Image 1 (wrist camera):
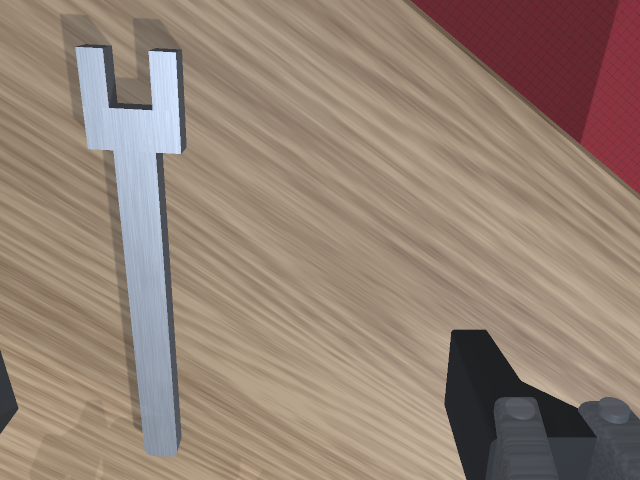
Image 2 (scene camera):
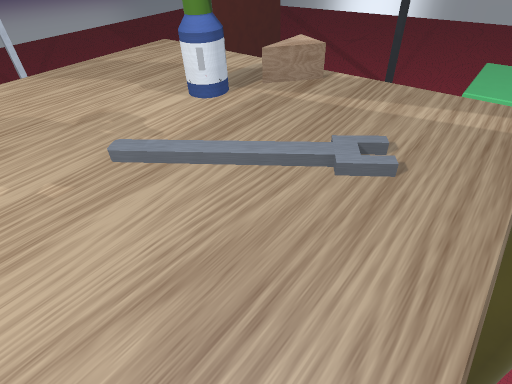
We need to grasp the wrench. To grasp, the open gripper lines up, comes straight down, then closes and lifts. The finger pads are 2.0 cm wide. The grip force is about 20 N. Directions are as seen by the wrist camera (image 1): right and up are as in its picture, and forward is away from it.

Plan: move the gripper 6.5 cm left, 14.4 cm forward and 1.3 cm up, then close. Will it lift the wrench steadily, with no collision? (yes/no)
yes
